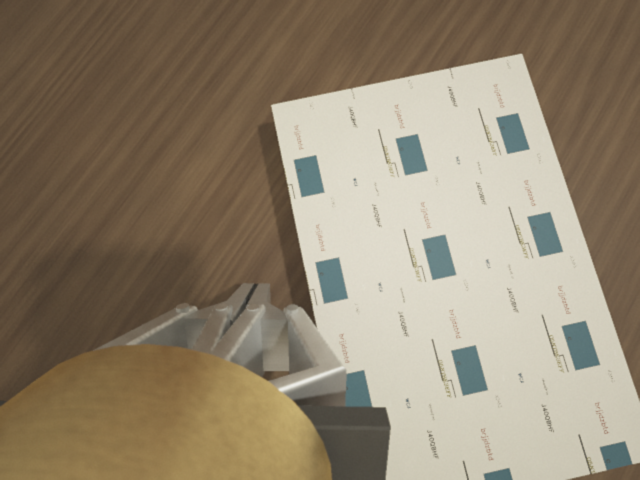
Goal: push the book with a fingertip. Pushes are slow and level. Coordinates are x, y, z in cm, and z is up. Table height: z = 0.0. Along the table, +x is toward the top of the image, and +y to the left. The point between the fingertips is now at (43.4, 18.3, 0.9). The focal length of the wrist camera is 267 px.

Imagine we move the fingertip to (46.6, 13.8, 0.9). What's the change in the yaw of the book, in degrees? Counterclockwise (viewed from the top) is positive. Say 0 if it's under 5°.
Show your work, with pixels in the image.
The push goes from (257, 304) to (347, 240).
In the image, it goes mostly right.
The center of mass is at (438, 267).
The push's line passes above the center of mass.
Pushing right, above the center of mass, turns it clockwise.
Answer: -7
